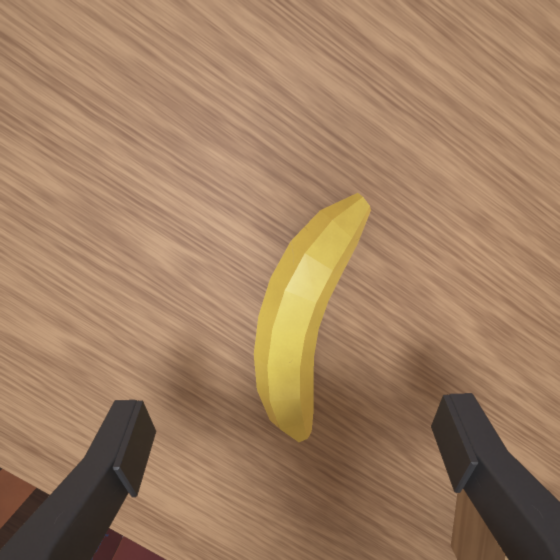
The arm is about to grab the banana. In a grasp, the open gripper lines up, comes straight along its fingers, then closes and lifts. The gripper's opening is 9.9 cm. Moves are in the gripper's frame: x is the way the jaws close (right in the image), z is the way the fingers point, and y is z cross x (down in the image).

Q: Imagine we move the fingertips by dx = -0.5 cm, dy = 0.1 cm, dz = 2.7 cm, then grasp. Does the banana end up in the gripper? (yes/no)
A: no

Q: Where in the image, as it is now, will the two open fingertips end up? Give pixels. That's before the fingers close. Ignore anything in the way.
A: [157, 358] and [401, 353]

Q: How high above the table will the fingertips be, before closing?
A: 3.1 cm
